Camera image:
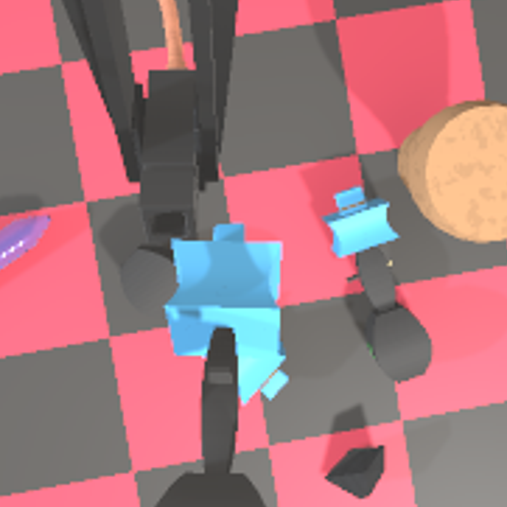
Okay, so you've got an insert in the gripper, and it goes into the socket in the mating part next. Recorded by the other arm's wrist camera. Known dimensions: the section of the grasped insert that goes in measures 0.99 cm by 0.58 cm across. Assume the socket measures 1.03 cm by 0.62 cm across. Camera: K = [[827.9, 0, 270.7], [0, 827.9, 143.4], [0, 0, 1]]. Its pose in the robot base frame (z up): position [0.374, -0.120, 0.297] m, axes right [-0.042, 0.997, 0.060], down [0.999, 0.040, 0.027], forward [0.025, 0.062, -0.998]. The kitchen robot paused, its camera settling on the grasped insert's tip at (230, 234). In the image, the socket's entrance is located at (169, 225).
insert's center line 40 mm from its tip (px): (217, 453)
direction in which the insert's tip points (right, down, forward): [0.02, -0.81, 0.58]
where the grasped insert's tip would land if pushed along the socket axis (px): (230, 213)
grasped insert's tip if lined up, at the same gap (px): (168, 246)
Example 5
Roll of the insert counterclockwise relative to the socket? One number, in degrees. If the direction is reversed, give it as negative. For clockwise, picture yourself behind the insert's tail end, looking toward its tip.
0
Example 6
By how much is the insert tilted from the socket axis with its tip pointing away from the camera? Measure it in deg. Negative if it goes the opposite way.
1
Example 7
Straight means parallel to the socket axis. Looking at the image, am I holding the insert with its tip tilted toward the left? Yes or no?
No
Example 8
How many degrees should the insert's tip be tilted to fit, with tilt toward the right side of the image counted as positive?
-3°
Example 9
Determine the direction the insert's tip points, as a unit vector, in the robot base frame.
[-0.80, 0.03, -0.60]
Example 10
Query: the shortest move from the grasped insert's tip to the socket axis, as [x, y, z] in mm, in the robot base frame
[3.3, -11.8, -4.0]
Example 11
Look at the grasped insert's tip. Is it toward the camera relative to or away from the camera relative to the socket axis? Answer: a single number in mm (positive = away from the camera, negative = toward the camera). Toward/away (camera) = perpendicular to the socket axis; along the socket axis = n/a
-5.3
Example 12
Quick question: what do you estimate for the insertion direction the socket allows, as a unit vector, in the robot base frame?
[-0.81, -0.02, -0.58]
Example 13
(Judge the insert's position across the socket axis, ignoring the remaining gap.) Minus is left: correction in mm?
-11.7 mm
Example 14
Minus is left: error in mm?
11.7 mm
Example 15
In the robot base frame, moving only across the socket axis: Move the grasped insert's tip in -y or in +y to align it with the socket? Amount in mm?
-y, 11.8 mm
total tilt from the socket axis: 3°
